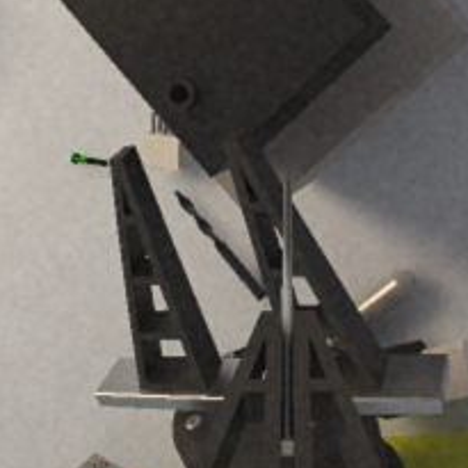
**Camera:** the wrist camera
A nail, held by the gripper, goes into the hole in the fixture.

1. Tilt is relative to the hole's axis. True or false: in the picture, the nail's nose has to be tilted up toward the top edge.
False
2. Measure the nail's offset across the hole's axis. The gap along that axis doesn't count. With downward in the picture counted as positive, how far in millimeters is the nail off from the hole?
+28 mm
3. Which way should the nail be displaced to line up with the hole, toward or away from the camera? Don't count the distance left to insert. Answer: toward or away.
away
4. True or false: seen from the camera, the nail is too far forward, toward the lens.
True
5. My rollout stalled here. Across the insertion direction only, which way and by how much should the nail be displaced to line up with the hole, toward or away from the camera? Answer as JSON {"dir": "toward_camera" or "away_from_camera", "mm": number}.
{"dir": "away_from_camera", "mm": 23}
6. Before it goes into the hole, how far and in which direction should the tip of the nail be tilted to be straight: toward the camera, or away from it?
9° toward the camera
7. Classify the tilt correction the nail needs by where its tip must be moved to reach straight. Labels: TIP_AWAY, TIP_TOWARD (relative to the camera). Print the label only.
TIP_TOWARD
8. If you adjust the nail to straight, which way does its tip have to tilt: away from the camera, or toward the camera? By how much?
Toward the camera, 9 degrees
